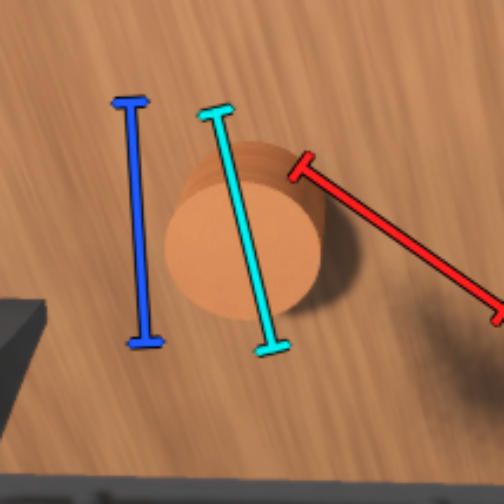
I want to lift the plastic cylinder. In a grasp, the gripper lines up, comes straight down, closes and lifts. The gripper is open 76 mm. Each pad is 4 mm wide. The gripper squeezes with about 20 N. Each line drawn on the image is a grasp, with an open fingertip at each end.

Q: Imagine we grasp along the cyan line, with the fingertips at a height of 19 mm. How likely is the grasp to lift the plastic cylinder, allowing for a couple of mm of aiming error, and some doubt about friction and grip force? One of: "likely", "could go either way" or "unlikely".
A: likely
